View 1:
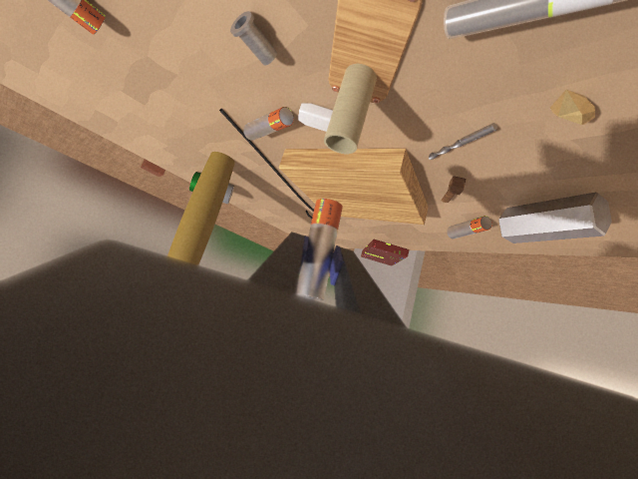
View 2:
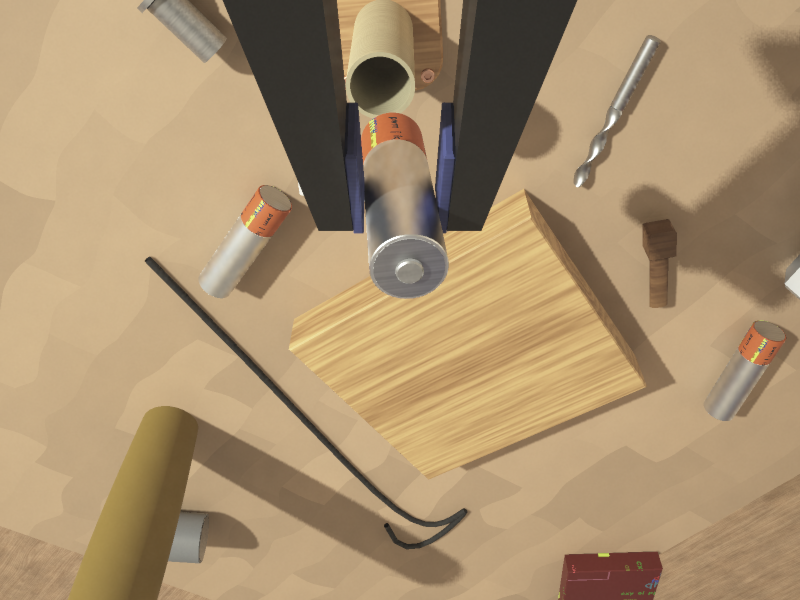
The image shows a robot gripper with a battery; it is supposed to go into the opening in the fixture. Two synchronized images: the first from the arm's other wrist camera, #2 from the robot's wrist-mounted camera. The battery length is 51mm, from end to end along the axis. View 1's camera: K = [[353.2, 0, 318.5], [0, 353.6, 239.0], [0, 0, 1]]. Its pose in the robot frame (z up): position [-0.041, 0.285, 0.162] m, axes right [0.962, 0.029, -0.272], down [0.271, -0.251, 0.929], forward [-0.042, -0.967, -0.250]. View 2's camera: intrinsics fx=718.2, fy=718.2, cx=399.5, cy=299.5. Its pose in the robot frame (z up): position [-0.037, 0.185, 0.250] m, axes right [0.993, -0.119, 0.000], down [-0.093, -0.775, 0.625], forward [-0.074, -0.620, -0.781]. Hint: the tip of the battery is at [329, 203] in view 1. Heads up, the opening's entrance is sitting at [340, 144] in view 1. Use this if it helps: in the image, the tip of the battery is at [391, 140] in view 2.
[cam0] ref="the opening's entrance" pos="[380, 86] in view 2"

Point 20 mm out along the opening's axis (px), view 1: [330, 176]
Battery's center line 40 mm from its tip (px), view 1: [313, 277]
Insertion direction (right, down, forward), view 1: [0.27, -0.93, 0.25]
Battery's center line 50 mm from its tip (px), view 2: [409, 269]
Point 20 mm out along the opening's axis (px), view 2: [378, 118]
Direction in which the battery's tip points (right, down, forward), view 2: [-0.07, -0.63, 0.77]
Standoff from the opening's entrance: 35.4 mm
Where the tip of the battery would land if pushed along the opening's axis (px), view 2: [392, 81]
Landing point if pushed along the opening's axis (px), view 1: [346, 145]

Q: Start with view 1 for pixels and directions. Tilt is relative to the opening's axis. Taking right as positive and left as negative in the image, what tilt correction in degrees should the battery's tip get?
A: 4°

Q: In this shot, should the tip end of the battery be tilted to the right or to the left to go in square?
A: It should be tilted to the right.

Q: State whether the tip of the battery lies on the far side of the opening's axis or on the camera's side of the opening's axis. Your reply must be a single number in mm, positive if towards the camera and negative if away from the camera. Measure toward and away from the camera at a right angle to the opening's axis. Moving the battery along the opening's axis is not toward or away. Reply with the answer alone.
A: +1.2

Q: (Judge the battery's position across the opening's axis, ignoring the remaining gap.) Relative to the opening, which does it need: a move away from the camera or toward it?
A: away

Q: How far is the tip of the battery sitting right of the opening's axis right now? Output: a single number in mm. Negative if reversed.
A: +3.5

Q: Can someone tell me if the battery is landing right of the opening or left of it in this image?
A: It's landing right of it.

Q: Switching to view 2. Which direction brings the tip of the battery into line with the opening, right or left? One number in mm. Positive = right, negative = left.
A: -3.3

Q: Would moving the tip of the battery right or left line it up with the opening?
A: Left
